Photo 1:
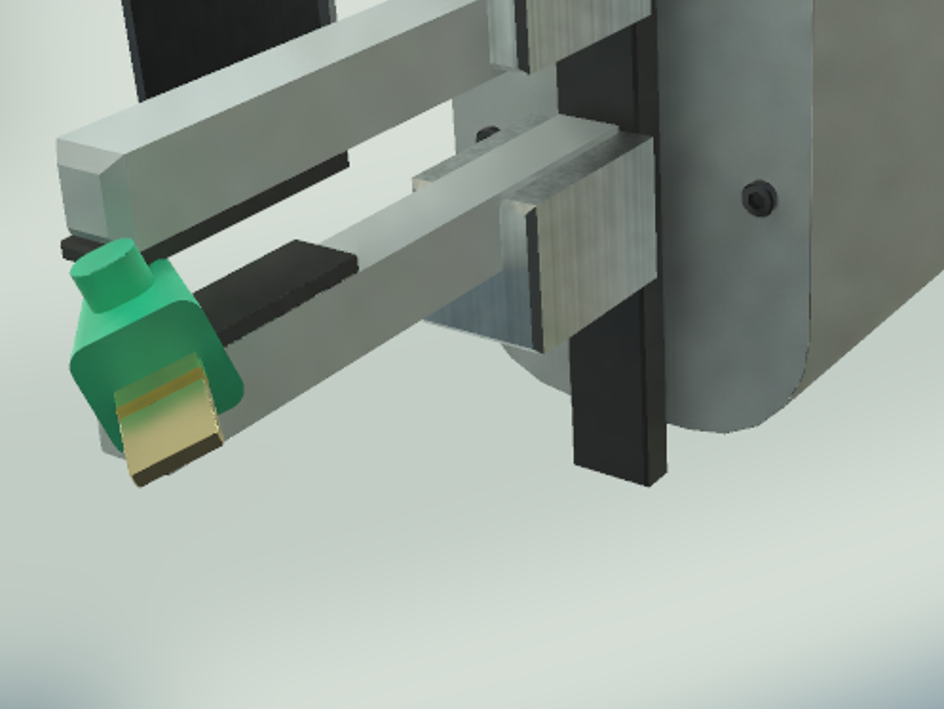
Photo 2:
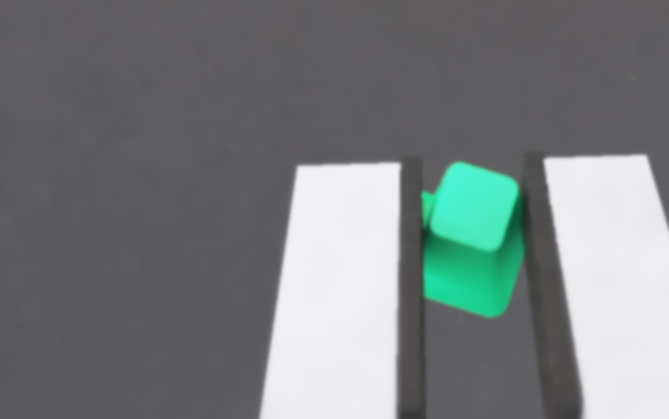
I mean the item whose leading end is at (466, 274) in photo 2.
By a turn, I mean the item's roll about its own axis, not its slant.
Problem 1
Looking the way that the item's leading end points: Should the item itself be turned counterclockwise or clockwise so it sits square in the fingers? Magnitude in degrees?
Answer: Counterclockwise, 20°
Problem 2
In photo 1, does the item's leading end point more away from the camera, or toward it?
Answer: Toward
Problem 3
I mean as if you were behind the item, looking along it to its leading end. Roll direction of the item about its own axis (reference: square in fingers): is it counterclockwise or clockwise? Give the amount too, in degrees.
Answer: Clockwise, 20°
